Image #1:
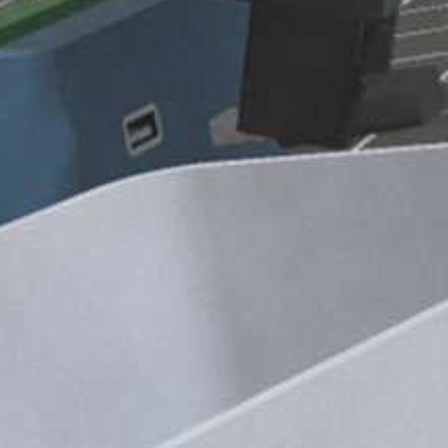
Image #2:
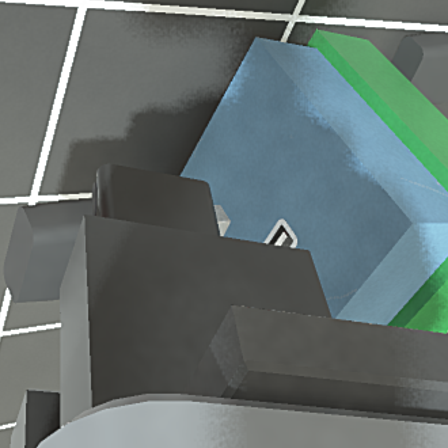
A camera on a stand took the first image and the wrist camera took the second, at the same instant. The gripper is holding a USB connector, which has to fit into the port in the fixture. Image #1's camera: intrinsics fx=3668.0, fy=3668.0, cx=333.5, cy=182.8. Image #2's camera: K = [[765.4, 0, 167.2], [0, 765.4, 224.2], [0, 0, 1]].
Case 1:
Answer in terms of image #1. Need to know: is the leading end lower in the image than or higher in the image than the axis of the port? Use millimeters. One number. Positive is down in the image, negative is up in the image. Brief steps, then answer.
Leading end at (219, 128), port at (142, 129)
Gap along the axis ≈ 16.5 mm
Pushed straight in, it lands at (133, 140)
Its miss has a component of 9.0 px down in the image
Scale that way ≈ 5.78 px/mm
Offset = 9.0 / 5.78 = 1.6 mm
=> 1.6

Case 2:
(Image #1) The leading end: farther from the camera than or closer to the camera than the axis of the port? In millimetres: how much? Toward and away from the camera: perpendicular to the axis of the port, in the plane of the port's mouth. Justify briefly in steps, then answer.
Image #1: leading end at (219, 128), port at (142, 129)
Image #2: leading end at (214, 235), port at (272, 254)
Let g be the gap along the axis, d the offset away from image #1's camera, and s the offset downward in image #1
s ≈ 1.6 mm
In image #1 it looks 13.1 mm out along the axis: 0.9 g + 0.43 d = 13.1
In image #2 it looks -3.6 mm across the axis (down is positive): 0.56 d - 0.83 s = -3.6
Solving: g = 16.5 mm, d = -4.1 mm
=> closer, 4.1 mm

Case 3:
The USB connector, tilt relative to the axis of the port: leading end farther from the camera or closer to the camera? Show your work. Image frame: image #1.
If it were straight, the USB connector would be seen about 66° from end-on
It's seen about 72° from end-on
Its tail end leans 72 - 66 = 6° farther from the camera, so its leading end points closer to the camera
=> closer

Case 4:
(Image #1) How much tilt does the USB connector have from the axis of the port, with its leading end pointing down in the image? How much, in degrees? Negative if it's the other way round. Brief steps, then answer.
Leading end at (219, 128)
30 mm back along its center line: (386, 101)
If it were straight, that would be at (381, 106)
The difference has a component of 3.6 px up in the image
At about 5.95 px/mm, that's 3.6 / 5.95 = 0.6 mm
Its tail end leans asin(0.6 / 30) = 1° that way, so its leading end points down in the image
=> 1
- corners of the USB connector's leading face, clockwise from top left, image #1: (207, 122), (227, 108), (232, 134), (212, 147)
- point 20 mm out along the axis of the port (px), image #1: (246, 115)
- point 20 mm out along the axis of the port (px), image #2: (191, 256)
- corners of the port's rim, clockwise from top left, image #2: (281, 223), (294, 241), (263, 283), (252, 266)
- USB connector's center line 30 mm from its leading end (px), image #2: (62, 251)
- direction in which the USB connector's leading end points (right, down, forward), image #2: [0.86, -0.08, 0.50]
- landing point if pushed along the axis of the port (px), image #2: (281, 235)
